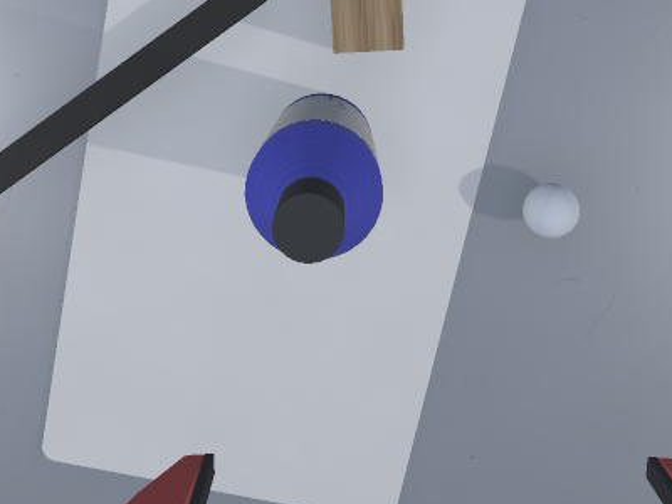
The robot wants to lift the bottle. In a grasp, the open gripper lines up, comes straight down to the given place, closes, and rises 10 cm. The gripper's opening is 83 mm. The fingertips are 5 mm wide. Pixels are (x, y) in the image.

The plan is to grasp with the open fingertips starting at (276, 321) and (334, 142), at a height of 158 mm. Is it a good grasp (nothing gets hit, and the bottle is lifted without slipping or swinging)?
Yes.
